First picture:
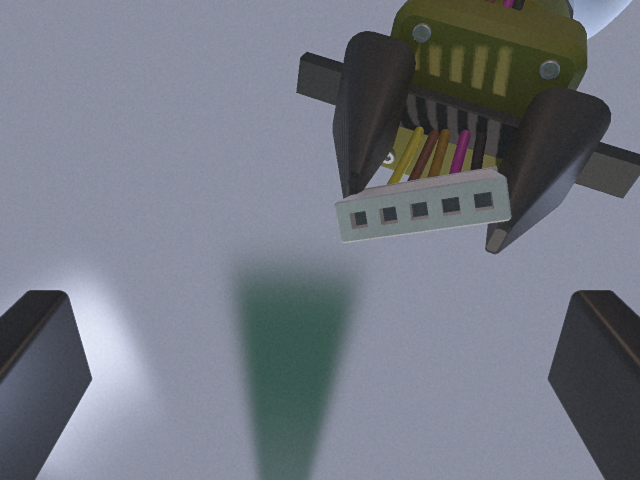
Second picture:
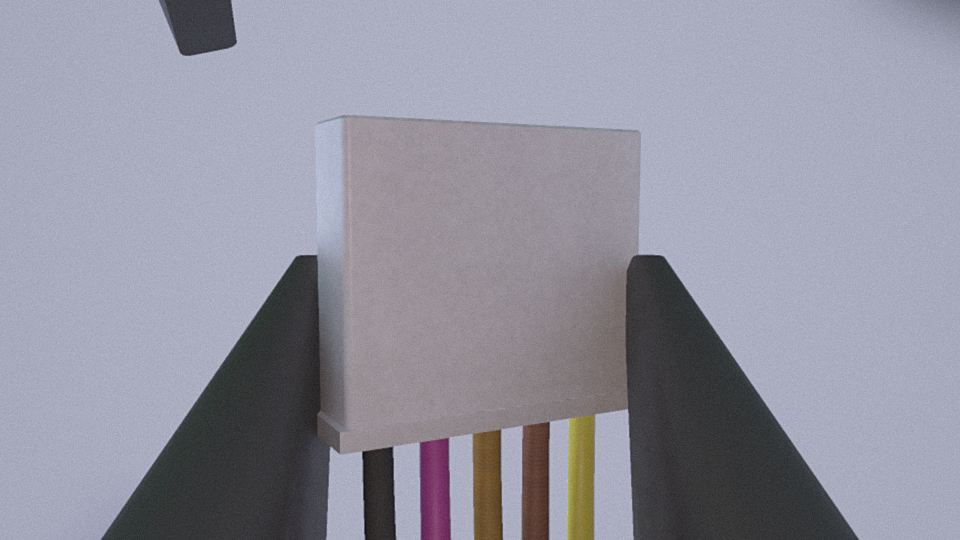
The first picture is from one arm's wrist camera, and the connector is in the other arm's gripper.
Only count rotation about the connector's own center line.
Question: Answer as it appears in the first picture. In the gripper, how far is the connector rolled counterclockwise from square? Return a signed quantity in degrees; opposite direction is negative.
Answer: 29
